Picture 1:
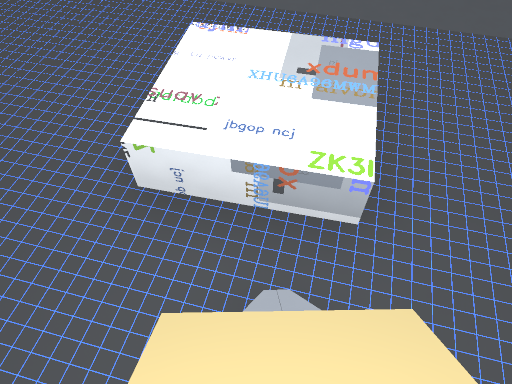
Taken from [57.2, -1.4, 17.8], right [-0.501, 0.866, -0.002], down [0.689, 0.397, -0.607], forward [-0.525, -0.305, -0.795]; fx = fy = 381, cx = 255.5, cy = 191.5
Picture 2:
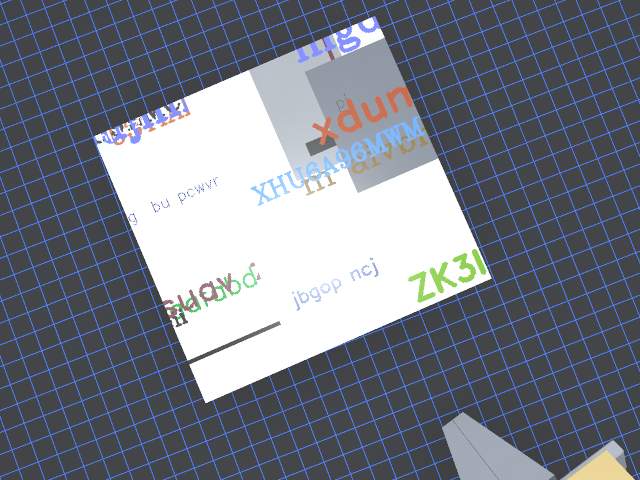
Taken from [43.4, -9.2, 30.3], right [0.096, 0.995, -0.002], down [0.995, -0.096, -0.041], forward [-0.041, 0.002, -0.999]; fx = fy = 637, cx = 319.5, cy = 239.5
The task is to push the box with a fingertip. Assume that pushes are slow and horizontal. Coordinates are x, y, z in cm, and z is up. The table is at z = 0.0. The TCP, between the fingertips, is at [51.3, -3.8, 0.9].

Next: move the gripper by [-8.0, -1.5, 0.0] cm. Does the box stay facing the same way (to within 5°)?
No.

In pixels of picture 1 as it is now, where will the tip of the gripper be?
[319, 176]

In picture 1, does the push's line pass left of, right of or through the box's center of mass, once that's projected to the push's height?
Right of it
